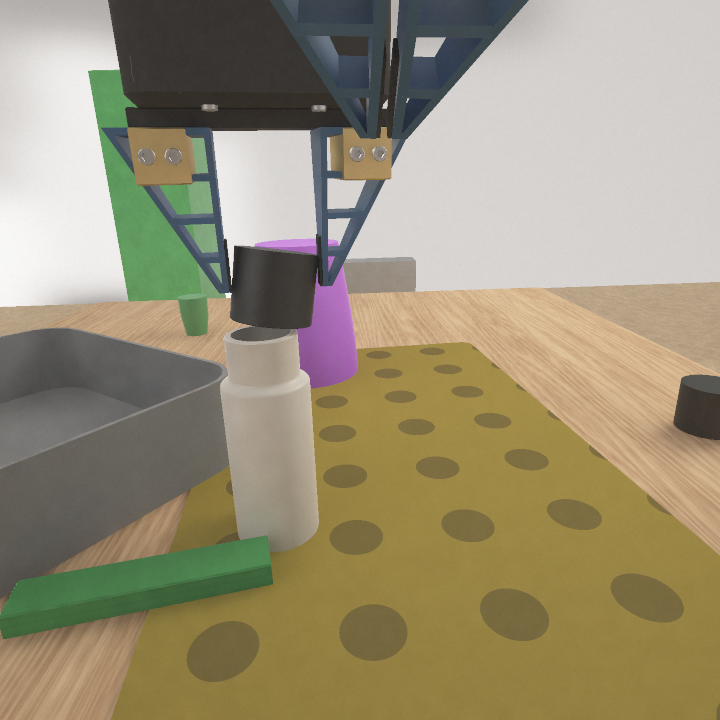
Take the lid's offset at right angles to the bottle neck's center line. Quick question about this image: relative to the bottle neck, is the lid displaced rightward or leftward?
It's displaced rightward.

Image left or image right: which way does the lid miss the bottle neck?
Image right

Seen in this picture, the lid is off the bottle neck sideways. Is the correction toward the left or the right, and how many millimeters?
Toward the left, 4.4 mm

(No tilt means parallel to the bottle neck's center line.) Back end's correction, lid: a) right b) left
b

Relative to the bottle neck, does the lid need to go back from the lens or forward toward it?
Forward toward the lens, 6.2 mm.

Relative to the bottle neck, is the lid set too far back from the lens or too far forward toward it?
Too far back from the lens, 6.2 mm.

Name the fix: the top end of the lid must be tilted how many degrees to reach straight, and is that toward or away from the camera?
4 degrees toward the camera

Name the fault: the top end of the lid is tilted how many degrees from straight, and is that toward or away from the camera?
4 degrees away from the camera
